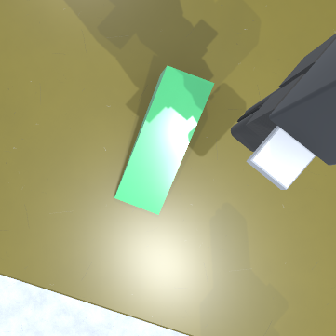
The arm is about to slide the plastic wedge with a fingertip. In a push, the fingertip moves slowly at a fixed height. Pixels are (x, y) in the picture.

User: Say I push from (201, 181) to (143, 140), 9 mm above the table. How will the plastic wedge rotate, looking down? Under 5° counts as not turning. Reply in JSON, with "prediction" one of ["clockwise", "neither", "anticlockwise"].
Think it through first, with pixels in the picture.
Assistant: In the picture, it goes mostly left.
The center of mass is at (167, 125).
The push's line passes below the center of mass.
Pushing left, below the center of mass, turns it clockwise.
Answer: {"prediction": "clockwise"}
